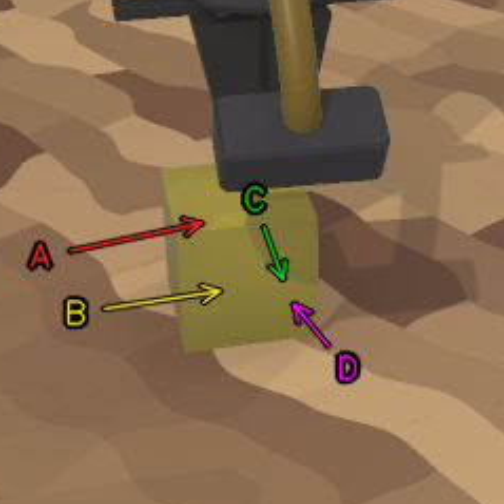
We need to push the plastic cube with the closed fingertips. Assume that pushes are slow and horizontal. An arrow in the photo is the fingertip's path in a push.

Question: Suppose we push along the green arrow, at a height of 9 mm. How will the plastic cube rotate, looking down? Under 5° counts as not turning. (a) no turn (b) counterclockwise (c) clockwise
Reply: c

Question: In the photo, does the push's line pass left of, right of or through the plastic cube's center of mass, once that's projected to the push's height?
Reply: Right of it

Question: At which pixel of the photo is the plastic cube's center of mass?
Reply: (238, 251)

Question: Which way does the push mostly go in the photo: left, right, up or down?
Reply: down

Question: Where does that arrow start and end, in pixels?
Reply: From (263, 226) to (283, 279)
